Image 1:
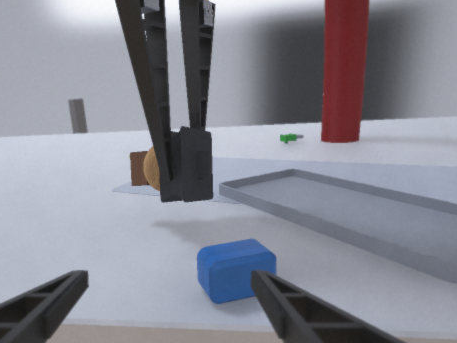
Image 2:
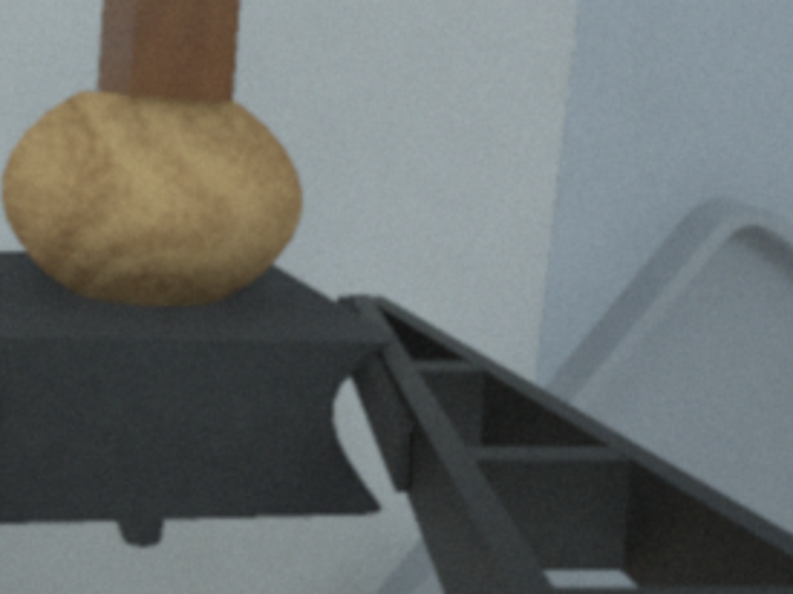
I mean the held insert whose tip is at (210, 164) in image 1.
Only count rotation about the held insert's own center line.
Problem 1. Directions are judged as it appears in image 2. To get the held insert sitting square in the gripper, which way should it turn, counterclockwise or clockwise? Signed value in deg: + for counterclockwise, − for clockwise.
-13

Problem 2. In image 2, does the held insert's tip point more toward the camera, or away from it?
Away

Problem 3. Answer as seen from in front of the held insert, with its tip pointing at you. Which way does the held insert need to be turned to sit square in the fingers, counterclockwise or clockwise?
Counterclockwise
